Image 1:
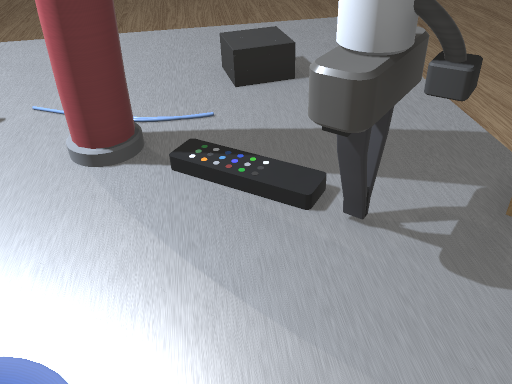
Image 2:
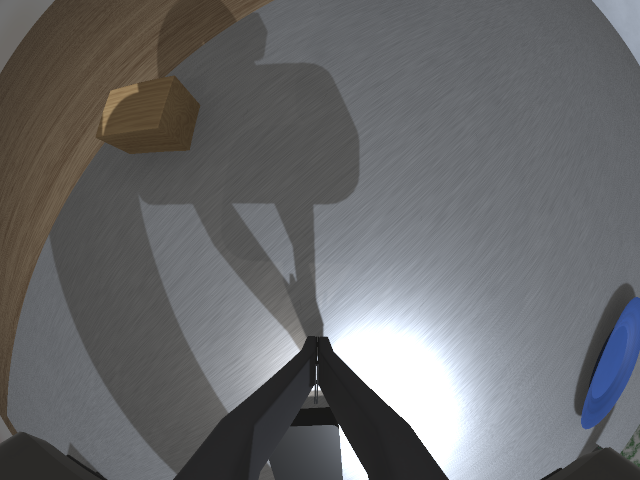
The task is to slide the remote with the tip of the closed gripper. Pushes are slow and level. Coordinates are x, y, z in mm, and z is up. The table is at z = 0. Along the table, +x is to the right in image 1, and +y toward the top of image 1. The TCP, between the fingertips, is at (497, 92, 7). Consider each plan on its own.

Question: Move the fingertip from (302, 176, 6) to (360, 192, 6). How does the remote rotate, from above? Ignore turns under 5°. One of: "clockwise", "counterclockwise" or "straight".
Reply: clockwise

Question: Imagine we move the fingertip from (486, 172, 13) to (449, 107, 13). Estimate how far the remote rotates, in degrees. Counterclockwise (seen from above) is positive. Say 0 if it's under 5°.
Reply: -26

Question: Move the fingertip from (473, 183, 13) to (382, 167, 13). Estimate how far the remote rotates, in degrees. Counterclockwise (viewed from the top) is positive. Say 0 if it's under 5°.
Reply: -6

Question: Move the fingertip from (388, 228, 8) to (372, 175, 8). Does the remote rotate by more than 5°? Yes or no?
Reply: Yes

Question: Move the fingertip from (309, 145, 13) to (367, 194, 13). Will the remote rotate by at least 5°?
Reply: Yes

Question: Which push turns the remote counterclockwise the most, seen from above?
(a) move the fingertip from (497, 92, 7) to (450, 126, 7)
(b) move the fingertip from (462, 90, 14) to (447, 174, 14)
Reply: (b)

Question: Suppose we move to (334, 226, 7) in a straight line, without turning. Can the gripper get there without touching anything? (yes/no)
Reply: no

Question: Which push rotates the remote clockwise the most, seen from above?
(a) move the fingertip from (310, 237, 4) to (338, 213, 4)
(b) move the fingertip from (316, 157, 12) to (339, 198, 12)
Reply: (b)

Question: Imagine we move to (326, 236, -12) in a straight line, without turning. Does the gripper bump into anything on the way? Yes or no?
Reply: Yes
